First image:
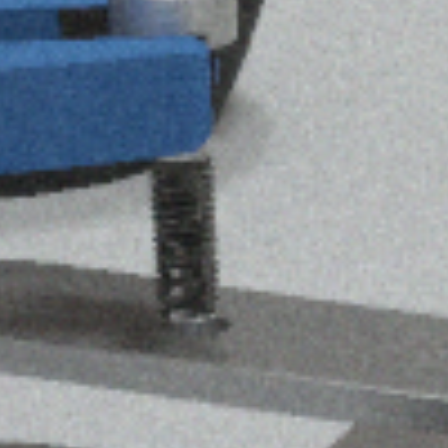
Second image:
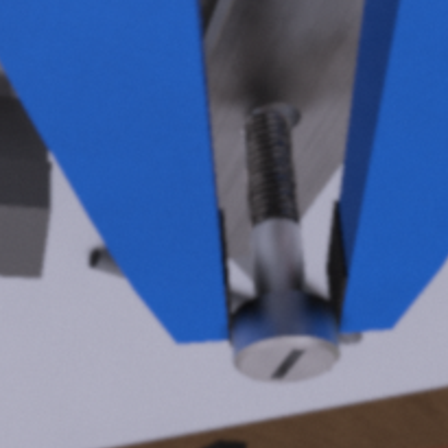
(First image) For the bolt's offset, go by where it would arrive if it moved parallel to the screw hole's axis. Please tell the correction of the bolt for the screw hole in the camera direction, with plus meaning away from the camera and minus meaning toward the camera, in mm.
+1 mm

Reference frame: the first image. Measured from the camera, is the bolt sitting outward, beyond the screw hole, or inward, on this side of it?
Inward

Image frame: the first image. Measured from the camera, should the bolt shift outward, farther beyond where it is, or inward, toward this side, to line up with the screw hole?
Outward

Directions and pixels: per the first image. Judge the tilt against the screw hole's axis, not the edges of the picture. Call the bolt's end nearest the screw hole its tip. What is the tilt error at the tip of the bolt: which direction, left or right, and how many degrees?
Right, 5°
